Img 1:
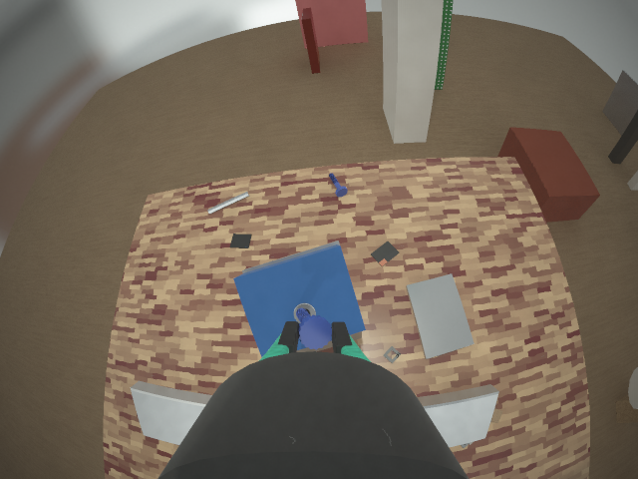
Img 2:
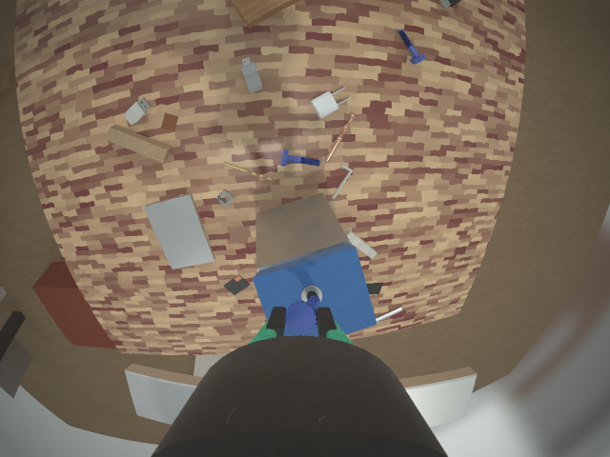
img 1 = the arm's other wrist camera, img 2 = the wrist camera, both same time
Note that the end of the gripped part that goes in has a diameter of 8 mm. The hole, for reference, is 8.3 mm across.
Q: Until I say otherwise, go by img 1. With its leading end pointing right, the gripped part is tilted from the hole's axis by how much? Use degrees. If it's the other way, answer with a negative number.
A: -14
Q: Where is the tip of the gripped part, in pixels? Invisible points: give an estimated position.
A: (301, 313)
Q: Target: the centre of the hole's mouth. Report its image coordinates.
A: (304, 314)
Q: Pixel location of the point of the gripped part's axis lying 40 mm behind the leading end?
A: (314, 332)
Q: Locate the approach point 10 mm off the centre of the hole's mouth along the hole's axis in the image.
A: (304, 318)
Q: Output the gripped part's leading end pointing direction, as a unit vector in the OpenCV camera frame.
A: [-0.25, -0.02, 0.97]
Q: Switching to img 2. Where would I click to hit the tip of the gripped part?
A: (314, 300)
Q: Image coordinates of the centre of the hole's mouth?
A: (311, 296)
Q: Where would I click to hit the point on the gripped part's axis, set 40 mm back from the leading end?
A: (301, 316)
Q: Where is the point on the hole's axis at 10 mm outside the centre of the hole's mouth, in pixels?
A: (312, 299)
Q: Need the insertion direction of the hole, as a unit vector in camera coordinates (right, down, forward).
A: [-0.01, 0.00, 1.00]
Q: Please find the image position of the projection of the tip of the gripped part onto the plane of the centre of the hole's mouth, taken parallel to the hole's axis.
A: (314, 298)
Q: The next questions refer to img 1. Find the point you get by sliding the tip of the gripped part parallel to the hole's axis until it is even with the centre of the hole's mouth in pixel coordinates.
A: (301, 311)
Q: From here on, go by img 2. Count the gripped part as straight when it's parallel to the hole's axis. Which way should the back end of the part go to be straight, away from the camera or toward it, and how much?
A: Away from the camera, 3 degrees.
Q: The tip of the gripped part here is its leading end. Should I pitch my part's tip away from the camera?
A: No.
